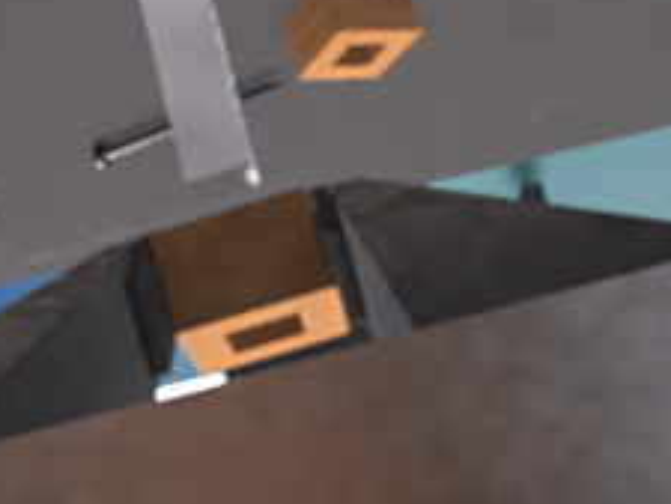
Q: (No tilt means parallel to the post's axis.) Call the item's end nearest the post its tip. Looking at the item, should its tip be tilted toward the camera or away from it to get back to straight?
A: toward

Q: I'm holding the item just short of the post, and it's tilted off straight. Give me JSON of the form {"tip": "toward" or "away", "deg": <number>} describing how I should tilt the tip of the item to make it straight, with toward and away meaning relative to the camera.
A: {"tip": "toward", "deg": 3}

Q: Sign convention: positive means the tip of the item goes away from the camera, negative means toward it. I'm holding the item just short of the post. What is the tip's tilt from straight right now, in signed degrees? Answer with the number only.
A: 3

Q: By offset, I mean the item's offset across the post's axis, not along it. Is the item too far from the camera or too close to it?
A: Too far from the camera, by 3.6 mm.

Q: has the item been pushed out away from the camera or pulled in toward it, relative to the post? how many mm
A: pushed out away from the camera, 3.6 mm
